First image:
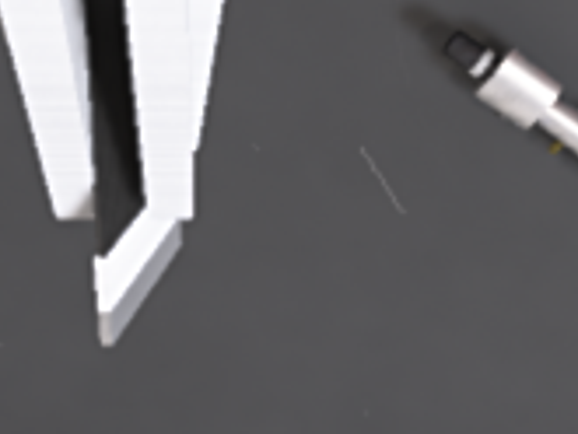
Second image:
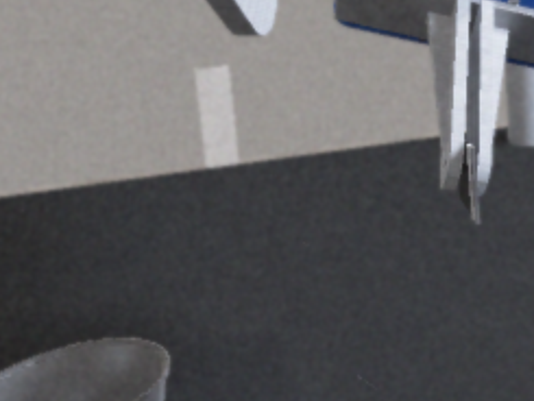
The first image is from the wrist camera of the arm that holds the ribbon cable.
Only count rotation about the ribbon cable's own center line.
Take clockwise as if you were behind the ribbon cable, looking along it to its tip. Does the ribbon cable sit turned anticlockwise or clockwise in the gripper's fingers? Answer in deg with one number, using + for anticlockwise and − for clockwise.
-16
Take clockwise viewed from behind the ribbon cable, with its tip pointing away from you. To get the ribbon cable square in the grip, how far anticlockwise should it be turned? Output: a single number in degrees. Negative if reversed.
+16
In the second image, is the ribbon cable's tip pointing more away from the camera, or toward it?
Toward
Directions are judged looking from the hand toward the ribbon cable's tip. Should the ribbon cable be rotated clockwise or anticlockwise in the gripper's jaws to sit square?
Anticlockwise
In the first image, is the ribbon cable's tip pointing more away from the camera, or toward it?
Away
